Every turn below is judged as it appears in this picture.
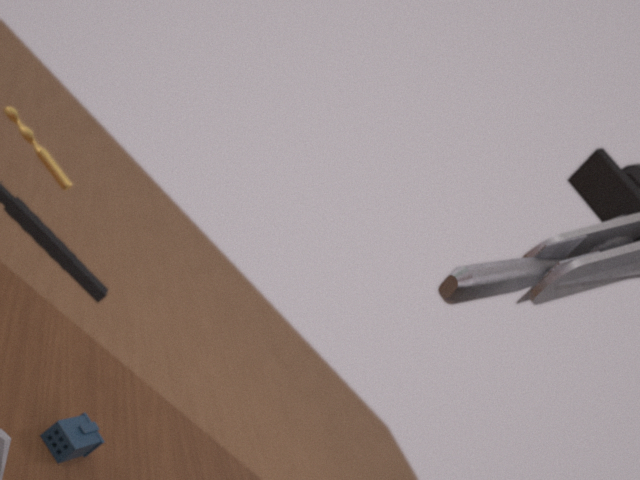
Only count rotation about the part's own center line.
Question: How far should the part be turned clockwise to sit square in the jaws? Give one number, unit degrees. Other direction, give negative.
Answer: 5
